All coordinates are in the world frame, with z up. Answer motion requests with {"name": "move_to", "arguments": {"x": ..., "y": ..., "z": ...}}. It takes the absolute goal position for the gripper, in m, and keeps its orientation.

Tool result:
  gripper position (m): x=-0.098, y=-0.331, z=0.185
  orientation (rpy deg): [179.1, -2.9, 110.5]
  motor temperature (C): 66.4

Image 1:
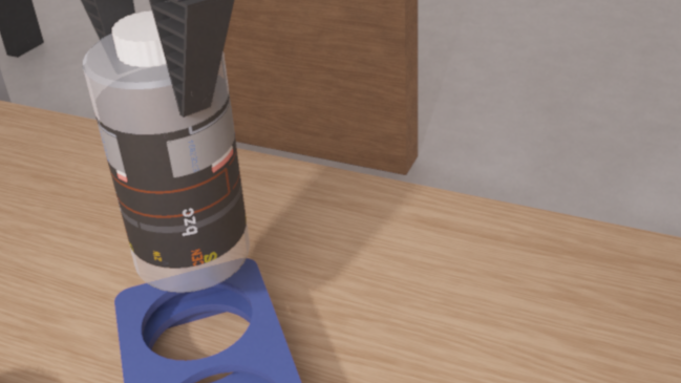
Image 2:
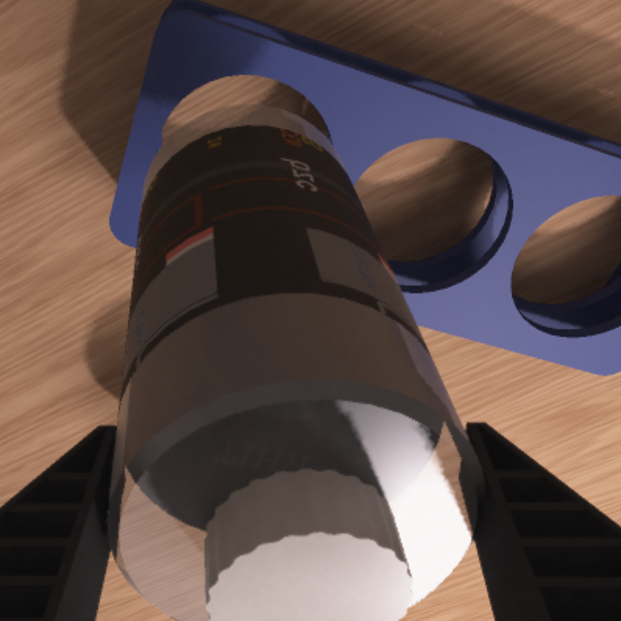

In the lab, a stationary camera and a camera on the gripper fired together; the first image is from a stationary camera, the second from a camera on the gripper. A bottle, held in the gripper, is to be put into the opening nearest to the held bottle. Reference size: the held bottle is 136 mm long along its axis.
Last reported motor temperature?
66.4 C
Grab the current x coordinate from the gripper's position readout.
-0.098 m
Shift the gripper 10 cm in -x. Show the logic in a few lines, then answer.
Now at x=-0.098, y=-0.331, z=0.185
Move by x=-0.100, y=0.000, z=0.000
x: -0.098 - 0.100 = -0.198
y: -0.331 + 0.000 = -0.331
z: 0.185 + 0.000 = 0.185
=> {"name": "move_to", "arguments": {"x": -0.198, "y": -0.331, "z": 0.185}}
